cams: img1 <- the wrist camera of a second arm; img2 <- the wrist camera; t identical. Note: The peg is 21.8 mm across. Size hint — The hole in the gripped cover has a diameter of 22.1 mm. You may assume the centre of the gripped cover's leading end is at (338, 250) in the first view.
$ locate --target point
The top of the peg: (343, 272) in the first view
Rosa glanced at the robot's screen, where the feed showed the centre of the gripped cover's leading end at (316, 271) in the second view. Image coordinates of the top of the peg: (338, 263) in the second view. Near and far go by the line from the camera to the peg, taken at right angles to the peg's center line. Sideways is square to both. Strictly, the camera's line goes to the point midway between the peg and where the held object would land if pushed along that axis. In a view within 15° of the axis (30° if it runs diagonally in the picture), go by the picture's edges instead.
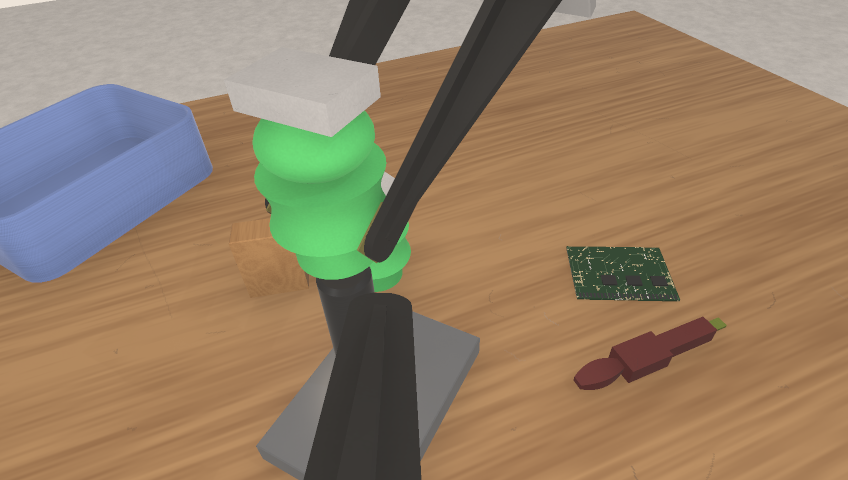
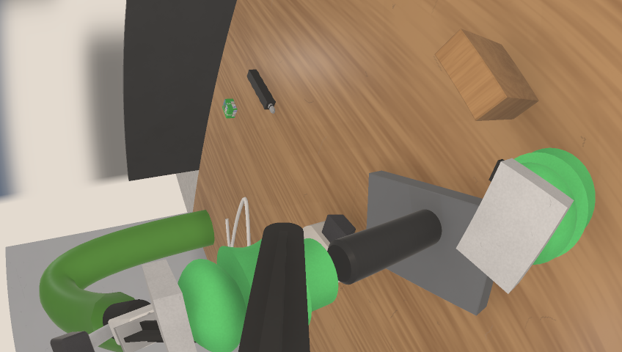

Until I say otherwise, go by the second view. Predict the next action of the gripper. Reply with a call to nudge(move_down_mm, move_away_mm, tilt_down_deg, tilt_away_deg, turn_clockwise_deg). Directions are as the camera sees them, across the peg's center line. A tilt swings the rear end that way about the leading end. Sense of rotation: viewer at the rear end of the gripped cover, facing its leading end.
nudge(0.0, -0.1, 0, 0, 0)
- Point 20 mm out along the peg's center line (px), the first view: (335, 234)
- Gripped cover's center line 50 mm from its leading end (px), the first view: (313, 132)
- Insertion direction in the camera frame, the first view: [0.04, 0.74, 0.67]
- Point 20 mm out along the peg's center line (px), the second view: (301, 277)
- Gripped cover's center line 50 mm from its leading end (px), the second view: (206, 307)
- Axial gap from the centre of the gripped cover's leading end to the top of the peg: 11.9 mm
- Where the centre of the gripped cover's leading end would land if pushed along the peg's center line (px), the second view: (338, 263)
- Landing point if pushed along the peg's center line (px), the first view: (343, 272)
